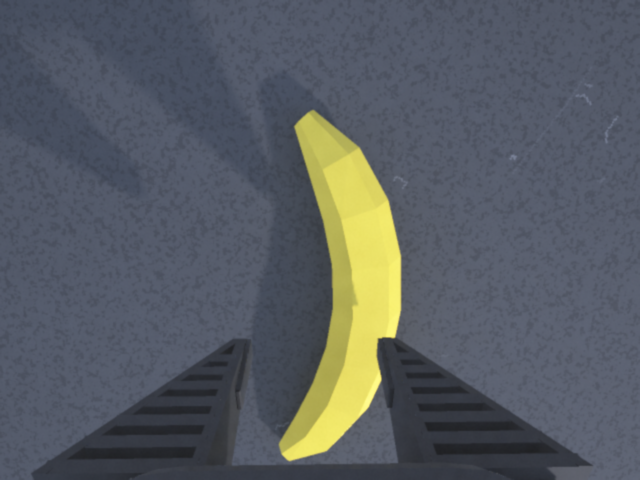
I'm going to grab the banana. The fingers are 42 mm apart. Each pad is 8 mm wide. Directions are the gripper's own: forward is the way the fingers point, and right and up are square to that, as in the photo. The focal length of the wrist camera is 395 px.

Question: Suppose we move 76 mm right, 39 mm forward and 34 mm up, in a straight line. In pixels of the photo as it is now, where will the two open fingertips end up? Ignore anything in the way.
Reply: [455, 209] and [561, 208]

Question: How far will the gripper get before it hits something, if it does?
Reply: About 40 mm

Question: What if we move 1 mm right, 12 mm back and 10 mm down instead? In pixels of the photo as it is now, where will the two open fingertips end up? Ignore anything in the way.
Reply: [253, 397] and [384, 396]
